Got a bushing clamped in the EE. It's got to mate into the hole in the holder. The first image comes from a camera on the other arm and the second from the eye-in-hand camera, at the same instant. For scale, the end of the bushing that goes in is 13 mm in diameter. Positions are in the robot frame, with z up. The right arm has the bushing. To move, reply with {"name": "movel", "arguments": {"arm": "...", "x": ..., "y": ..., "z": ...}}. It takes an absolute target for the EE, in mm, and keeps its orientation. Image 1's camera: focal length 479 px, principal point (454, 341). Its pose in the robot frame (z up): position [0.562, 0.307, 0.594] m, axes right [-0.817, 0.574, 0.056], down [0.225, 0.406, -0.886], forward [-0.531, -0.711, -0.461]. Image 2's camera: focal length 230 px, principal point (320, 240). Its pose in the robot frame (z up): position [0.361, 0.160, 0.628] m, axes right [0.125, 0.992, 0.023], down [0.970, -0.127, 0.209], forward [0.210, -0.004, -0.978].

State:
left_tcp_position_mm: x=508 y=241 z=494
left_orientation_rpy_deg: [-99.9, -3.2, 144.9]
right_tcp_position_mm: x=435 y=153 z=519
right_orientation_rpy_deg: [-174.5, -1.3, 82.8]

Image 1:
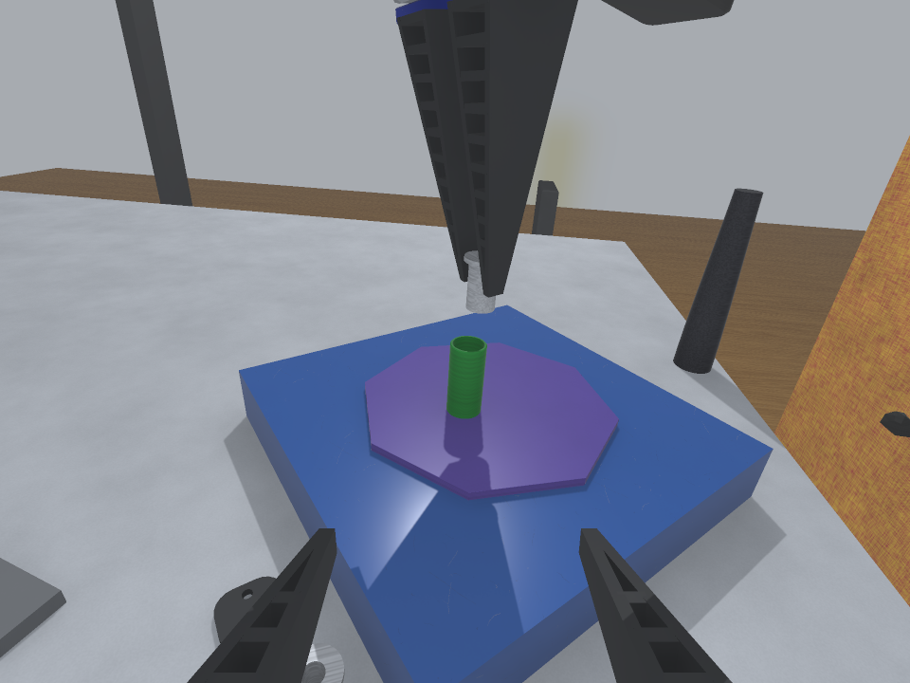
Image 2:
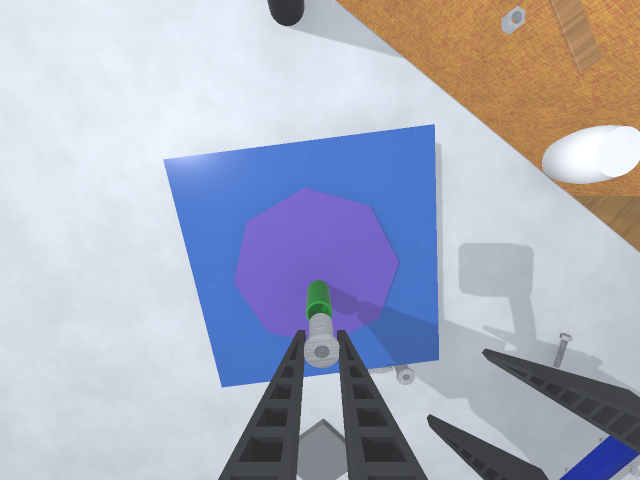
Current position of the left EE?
x=508 y=241 z=494
